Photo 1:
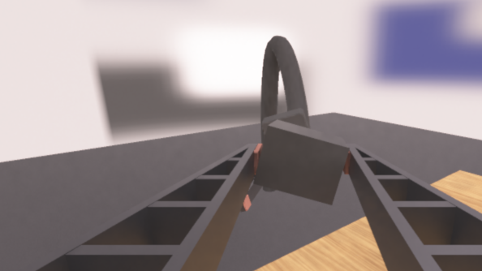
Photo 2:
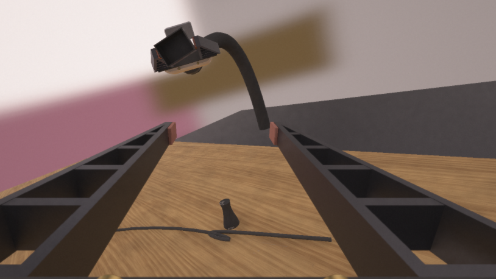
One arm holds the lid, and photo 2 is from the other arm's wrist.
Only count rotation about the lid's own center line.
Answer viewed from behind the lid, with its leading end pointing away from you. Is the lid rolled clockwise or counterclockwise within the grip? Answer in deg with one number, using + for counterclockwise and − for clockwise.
-15
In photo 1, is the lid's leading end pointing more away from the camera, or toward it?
away
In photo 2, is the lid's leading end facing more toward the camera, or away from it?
toward
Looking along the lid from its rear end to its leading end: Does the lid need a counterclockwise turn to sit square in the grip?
yes
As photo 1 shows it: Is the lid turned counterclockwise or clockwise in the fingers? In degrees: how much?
15° clockwise
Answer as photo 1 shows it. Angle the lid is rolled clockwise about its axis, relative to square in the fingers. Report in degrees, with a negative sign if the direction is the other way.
+15
